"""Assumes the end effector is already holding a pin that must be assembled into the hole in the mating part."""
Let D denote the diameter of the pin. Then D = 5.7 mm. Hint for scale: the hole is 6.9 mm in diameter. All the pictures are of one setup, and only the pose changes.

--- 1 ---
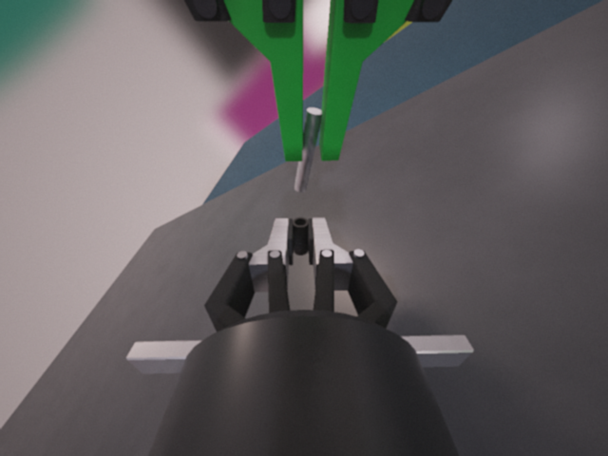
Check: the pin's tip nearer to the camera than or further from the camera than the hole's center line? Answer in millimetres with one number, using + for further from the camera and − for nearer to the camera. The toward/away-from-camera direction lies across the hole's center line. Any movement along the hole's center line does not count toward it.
-10.6
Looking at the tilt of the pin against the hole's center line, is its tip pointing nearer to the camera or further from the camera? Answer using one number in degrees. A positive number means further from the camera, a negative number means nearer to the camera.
8.6
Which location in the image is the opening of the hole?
(300,222)
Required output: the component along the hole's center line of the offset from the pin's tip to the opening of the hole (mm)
28.2

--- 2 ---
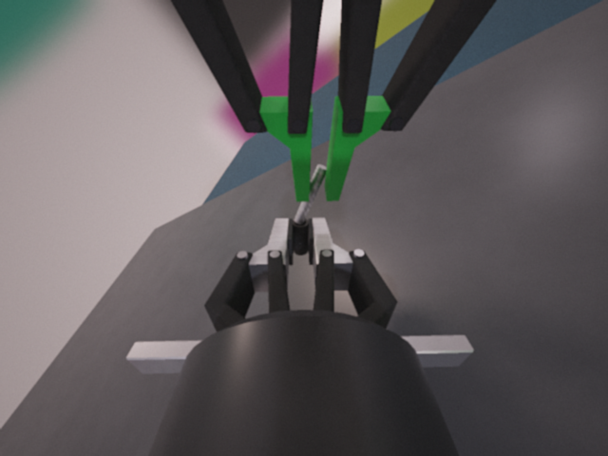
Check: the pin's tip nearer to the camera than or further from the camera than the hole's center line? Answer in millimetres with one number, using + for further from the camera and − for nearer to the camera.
-0.7
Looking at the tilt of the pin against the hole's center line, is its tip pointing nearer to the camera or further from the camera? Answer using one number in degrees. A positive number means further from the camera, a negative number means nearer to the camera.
-5.7
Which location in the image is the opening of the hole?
(300,222)
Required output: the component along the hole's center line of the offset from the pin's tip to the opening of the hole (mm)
1.2

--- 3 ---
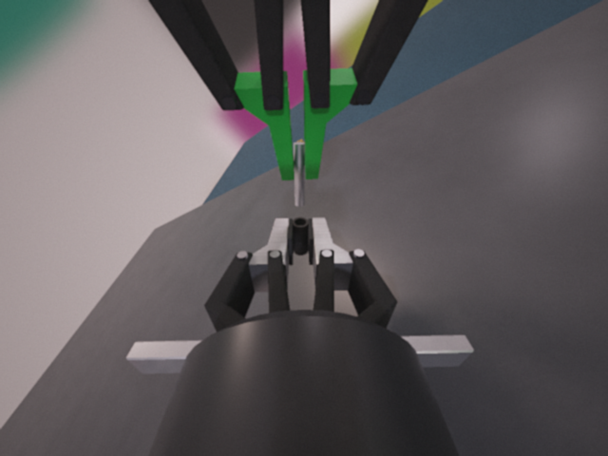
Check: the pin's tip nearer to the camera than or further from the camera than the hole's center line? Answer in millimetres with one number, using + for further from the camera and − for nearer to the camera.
7.1
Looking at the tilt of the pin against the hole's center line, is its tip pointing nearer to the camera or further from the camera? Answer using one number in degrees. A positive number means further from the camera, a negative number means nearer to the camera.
-7.7
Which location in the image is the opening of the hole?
(300,222)
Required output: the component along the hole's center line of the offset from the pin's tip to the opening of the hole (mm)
7.6

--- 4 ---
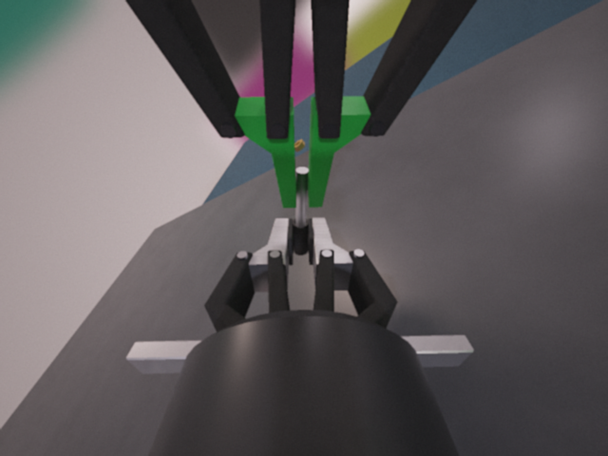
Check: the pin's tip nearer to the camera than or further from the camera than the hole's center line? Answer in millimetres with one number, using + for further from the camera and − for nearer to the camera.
-4.2
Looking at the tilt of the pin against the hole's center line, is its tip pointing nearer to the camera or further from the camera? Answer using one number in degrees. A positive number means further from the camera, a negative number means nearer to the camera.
4.3
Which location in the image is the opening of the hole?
(300,222)
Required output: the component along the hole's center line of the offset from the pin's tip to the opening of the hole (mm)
1.6

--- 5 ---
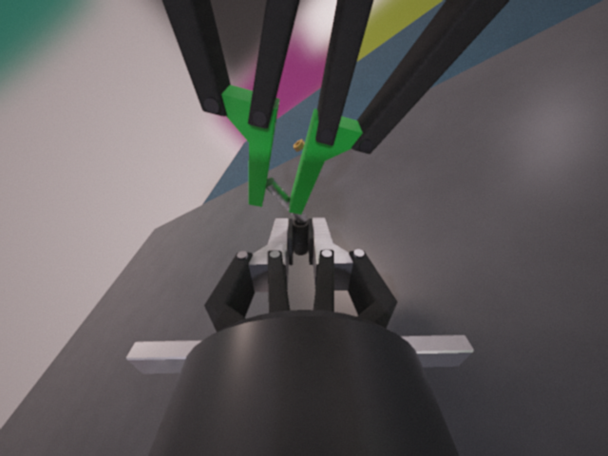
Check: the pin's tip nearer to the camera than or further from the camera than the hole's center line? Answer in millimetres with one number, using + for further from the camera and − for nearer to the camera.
0.6
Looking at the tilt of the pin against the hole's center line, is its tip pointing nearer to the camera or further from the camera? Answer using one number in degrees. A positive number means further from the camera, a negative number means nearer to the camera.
17.3
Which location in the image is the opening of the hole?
(300,222)
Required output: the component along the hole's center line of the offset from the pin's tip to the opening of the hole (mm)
1.7

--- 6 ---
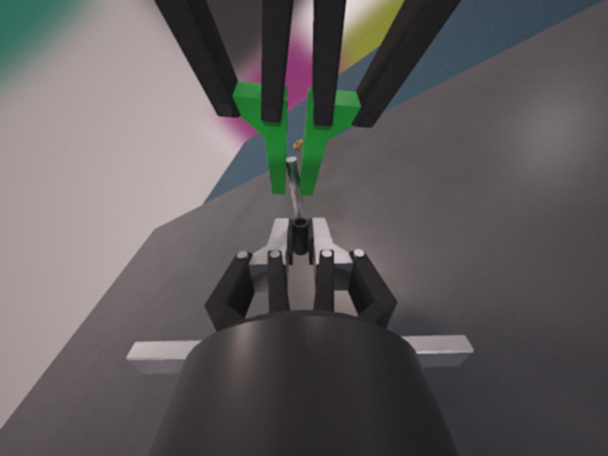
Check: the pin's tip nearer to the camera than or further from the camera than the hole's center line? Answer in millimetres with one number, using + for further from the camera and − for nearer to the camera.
2.9
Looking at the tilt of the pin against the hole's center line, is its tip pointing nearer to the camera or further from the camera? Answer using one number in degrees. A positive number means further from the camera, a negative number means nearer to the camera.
0.1
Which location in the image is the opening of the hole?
(300,222)
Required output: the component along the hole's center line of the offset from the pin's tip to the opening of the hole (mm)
2.9

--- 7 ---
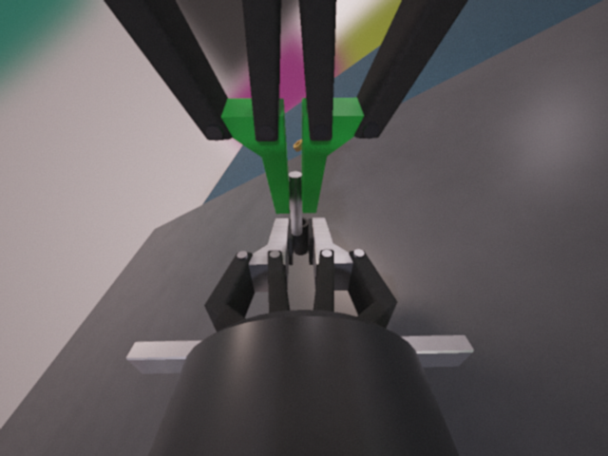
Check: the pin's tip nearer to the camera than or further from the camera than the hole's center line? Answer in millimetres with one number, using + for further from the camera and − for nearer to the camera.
-10.6
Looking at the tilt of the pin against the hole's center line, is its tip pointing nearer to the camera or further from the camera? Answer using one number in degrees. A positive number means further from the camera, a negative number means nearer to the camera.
0.0
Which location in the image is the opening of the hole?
(300,222)
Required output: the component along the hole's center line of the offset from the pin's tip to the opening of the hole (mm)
1.3

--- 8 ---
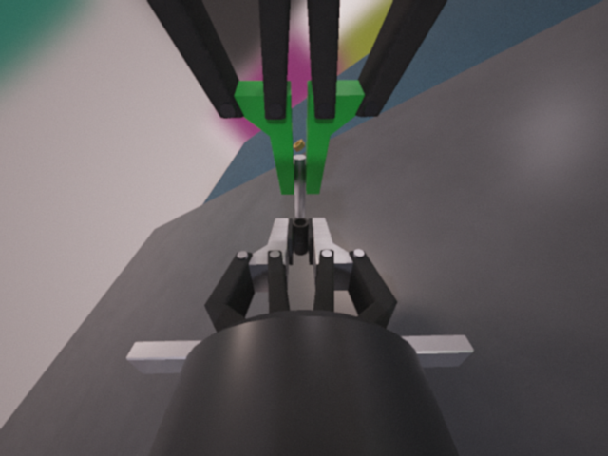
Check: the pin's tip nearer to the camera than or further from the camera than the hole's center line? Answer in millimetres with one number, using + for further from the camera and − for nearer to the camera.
0.0
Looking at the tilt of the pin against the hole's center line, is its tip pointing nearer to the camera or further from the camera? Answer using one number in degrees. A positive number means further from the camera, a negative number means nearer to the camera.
0.0
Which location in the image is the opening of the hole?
(300,222)
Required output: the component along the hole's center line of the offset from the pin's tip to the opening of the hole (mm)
4.9
